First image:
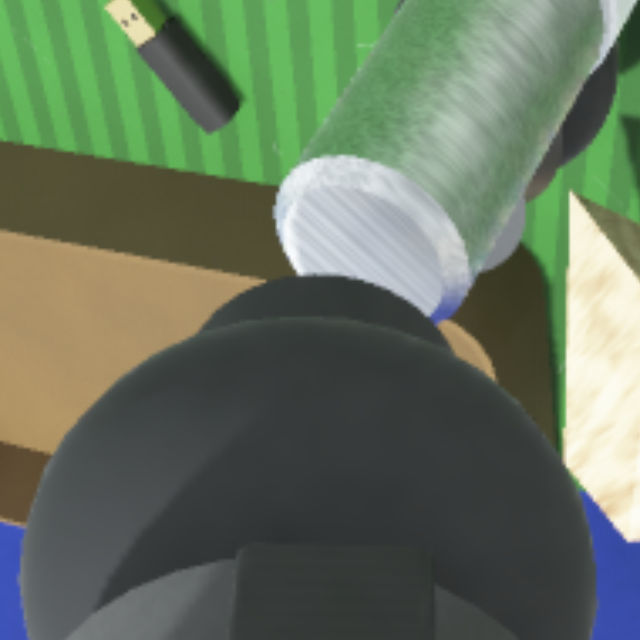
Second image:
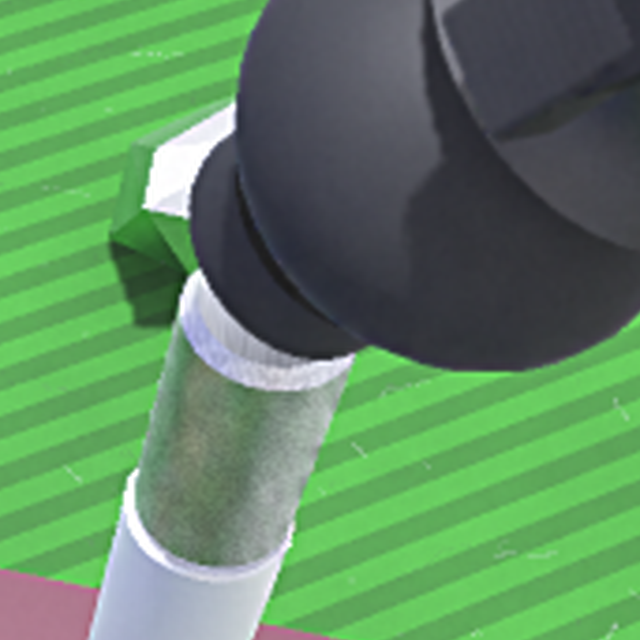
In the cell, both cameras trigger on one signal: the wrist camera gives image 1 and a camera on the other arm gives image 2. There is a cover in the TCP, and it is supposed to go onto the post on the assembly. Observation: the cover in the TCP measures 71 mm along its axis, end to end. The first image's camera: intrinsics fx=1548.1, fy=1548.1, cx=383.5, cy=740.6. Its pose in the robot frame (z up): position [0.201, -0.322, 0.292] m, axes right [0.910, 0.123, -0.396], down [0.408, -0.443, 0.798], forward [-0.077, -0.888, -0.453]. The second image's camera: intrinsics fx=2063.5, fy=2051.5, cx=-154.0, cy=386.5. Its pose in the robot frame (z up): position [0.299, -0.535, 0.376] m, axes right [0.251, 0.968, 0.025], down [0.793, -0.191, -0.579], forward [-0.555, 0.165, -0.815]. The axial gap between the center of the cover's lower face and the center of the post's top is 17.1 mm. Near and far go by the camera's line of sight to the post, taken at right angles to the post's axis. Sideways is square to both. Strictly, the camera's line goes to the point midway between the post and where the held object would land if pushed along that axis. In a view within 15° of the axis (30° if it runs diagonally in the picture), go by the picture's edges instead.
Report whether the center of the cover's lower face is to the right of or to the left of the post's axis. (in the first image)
right

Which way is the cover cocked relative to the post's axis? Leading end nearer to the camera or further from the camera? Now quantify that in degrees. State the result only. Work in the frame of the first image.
further, 23 degrees

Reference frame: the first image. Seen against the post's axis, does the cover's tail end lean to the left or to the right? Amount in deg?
right, 14 degrees
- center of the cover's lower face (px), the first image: (322, 403)
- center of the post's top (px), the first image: (363, 259)
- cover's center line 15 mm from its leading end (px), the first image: (316, 494)
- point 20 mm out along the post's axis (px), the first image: (280, 394)
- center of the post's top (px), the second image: (274, 307)
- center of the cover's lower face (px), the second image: (295, 242)
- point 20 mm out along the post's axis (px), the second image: (308, 199)
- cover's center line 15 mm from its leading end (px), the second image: (378, 190)
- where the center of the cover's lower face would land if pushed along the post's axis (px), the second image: (266, 332)
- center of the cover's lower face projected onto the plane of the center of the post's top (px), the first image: (390, 288)
